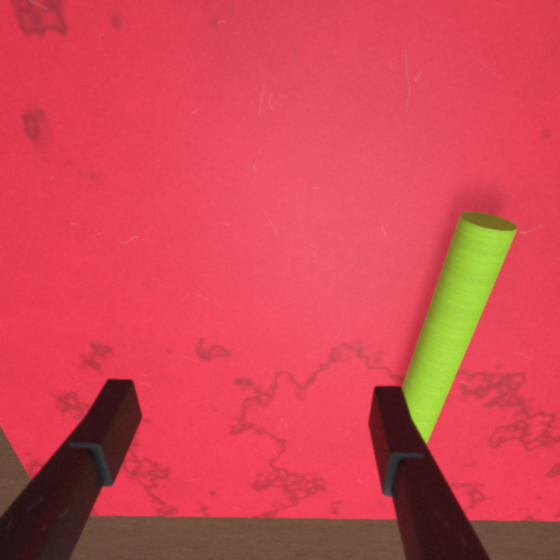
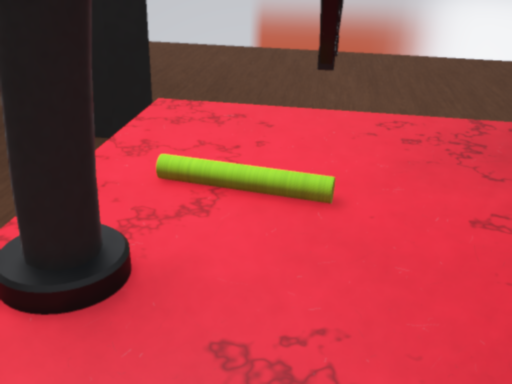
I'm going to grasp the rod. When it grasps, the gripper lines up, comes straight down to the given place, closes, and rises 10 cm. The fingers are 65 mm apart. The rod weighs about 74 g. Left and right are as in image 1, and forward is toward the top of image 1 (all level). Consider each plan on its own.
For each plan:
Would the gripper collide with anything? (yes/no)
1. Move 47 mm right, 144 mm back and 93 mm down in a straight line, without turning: yes
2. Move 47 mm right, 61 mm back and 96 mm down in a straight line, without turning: yes
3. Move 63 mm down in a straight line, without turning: no
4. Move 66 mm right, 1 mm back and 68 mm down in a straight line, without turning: no
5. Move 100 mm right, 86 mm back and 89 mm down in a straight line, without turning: no
